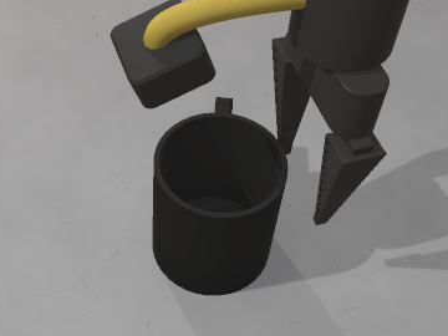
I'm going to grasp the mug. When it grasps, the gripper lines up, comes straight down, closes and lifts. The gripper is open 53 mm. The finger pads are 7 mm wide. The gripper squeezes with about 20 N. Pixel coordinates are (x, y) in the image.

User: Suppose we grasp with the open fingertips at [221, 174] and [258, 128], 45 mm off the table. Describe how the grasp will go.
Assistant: It's held firmly, and lifts cleanly.
